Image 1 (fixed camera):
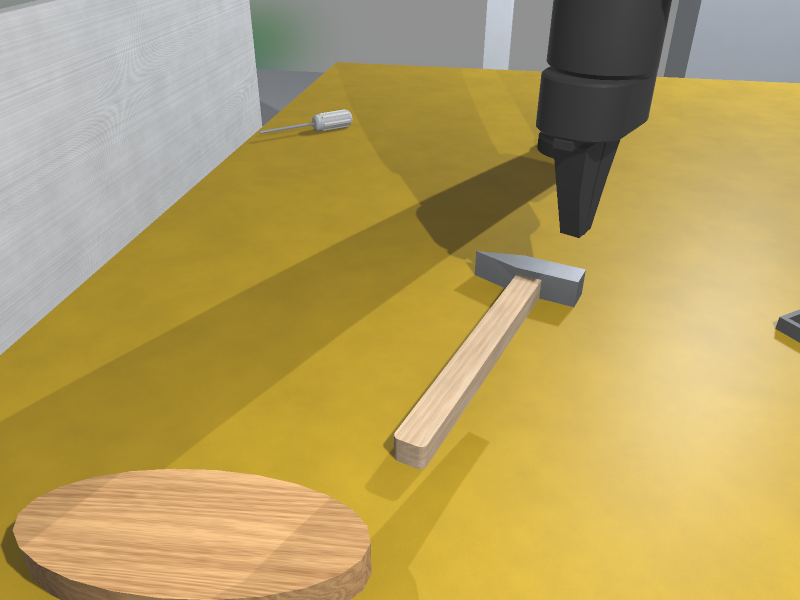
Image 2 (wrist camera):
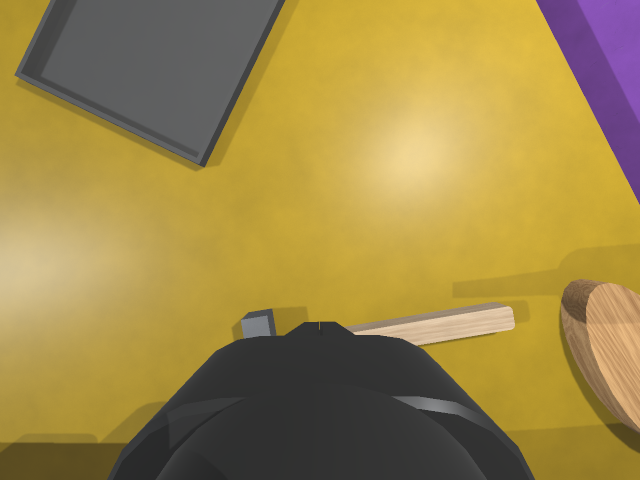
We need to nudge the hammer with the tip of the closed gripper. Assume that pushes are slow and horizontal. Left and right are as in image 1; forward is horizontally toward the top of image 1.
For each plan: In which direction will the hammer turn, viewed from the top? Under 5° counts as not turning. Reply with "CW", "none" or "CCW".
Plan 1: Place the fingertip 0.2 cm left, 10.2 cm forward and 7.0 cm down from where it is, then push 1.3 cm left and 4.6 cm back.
none
